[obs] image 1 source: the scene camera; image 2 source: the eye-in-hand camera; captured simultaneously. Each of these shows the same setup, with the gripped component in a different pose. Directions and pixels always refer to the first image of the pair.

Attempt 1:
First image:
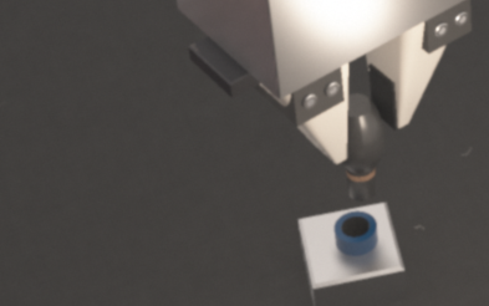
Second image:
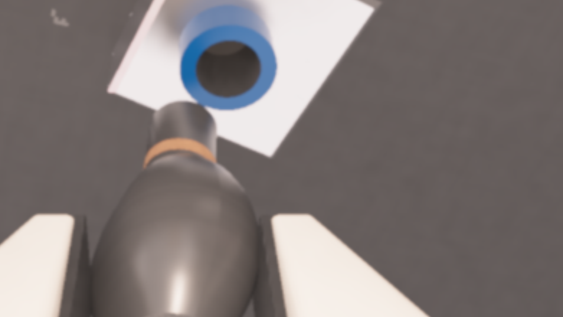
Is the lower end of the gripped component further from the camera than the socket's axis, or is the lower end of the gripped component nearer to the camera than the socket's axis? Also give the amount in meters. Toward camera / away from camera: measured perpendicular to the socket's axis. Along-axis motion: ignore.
Further, 0.007 m

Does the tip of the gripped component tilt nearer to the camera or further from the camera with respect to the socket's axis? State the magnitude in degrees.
Nearer, 5°

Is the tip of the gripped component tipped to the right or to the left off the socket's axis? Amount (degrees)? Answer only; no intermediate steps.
Left, 1°

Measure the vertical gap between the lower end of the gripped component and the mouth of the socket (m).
0.009 m

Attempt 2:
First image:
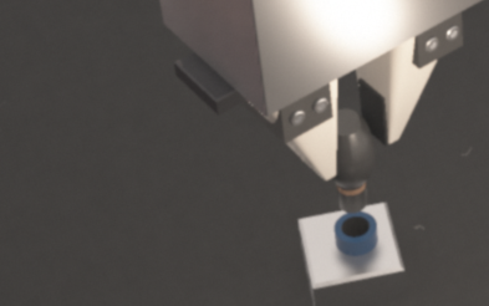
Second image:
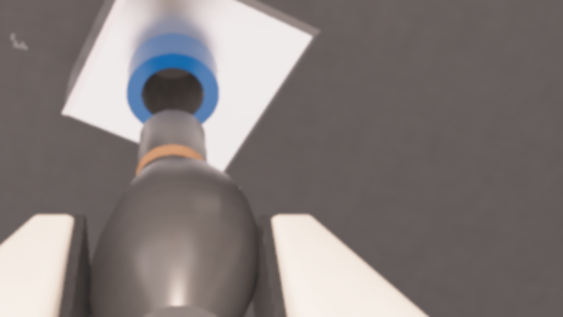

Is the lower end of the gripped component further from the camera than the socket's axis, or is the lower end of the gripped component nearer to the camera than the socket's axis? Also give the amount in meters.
0.000 m

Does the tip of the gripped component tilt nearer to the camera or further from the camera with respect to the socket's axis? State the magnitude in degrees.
0°

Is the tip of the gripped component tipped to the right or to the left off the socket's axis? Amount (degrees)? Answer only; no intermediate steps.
0°

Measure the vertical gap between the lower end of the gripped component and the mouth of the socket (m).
0.011 m
